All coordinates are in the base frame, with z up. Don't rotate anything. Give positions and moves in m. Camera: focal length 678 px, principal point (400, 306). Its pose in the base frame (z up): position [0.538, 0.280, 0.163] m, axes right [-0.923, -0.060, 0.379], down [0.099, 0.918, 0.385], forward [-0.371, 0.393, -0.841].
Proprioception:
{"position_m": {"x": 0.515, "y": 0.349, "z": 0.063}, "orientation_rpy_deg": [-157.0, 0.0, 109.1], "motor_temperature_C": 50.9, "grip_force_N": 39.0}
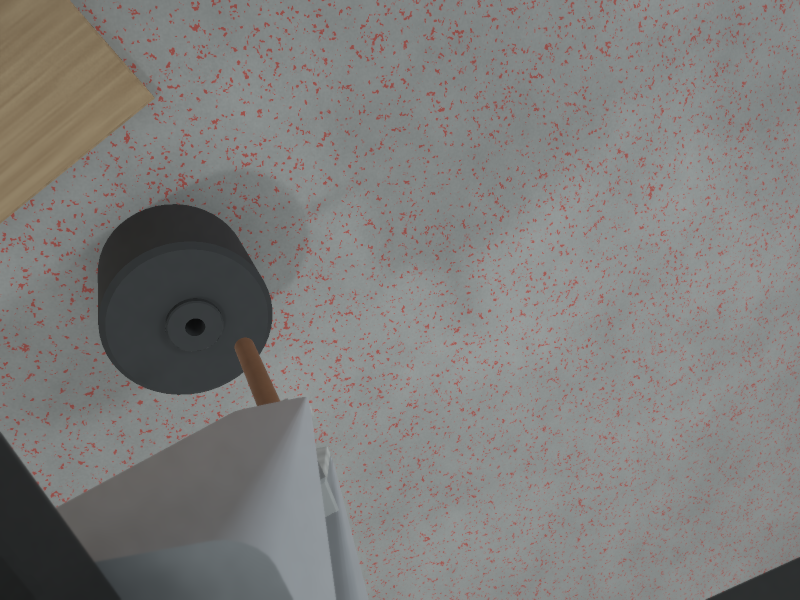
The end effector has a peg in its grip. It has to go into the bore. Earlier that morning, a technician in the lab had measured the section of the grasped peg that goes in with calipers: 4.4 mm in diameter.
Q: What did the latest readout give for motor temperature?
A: 50.9 C
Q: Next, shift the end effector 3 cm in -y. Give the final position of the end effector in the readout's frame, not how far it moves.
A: {"x": 0.515, "y": 0.319, "z": 0.063}
